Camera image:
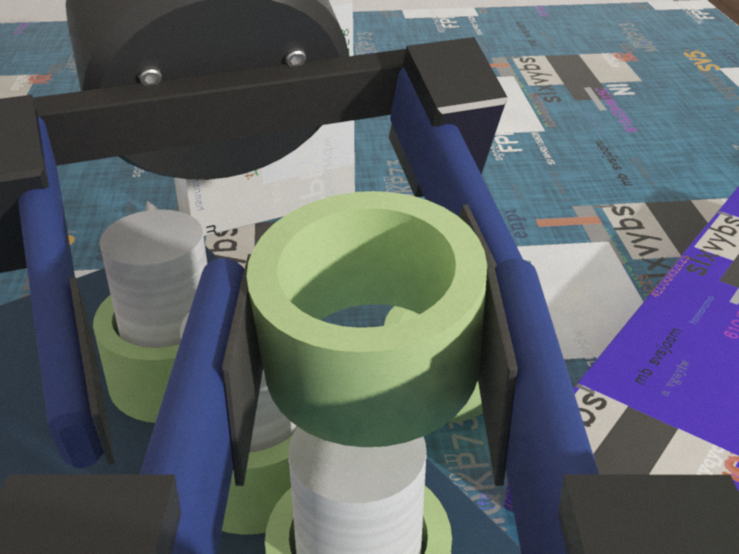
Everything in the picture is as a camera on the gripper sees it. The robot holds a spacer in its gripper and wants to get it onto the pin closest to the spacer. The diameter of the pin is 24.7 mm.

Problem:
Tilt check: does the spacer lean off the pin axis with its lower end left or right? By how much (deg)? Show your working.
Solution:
Lower end at [372, 360]
20 mm back along its center line: [367, 273]
If it were straight, that would be at [372, 263]
The difference has a component of 5.4 px left
At about 6.45 px/mm, that's 5.4 / 6.45 = 0.8 mm
Its back end leans asin(0.8 / 20) = 2° that way, so its lower end points right
Final answer: Right, 2 deg

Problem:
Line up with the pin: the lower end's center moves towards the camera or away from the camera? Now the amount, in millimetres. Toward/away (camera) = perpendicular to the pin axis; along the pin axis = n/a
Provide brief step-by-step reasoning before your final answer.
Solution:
Lower end at [372, 360], pin at [357, 448]
Gap along the axis ≈ 18.4 mm
Pushed straight on, it lands at [371, 436]
Its miss has a component of 11.9 px away from the camera
Scale that way ≈ 4.11 px/mm
Offset = 11.9 / 4.11 = 2.9 mm
Final answer: Towards, 2.9 mm

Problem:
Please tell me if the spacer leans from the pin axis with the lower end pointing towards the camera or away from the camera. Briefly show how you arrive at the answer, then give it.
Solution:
Lower end at [372, 360]
20 mm back along its center line: [367, 273]
If it were straight, that would be at [372, 263]
The difference has a component of 8.5 px towards the camera
At about 3.74 px/mm, that's 8.5 / 3.74 = 2.3 mm
Its back end leans asin(2.3 / 20) = 7° that way, so its lower end points away from the camera
Final answer: Away
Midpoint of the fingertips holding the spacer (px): [369, 309]
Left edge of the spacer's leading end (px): [265, 363]
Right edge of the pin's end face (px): [425, 448]
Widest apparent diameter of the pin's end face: 137 px
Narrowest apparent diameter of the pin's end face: 102 px
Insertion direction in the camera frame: [0.00, 0.81, 0.59]
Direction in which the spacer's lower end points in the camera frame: [0.04, 0.74, 0.68]
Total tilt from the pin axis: 7 deg
